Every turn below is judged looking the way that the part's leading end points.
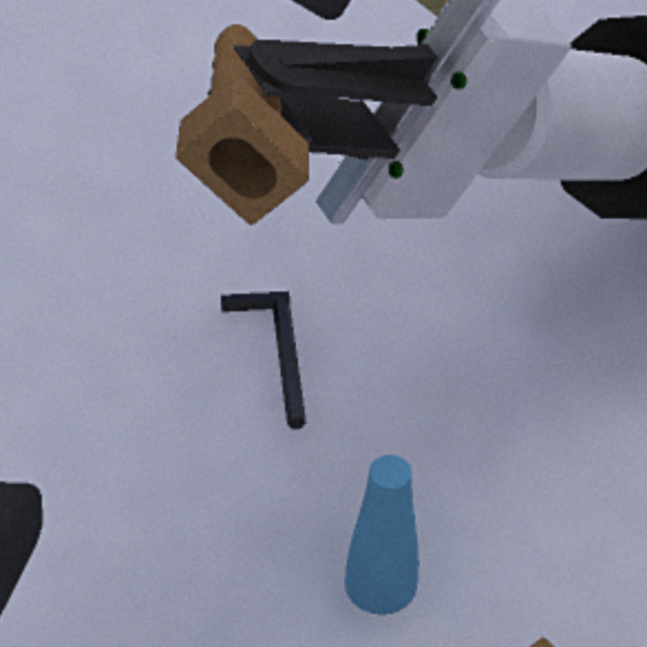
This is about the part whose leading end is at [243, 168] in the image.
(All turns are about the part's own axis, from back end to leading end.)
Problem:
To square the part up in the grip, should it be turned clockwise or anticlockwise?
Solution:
clockwise
